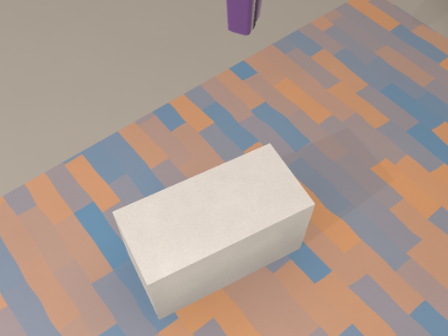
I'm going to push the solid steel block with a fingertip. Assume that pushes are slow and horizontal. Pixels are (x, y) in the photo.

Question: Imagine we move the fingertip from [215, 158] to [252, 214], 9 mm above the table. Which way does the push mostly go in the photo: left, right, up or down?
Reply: down

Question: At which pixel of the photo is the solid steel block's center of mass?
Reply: [214, 231]

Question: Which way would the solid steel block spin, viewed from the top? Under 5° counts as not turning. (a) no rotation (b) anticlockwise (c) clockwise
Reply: c
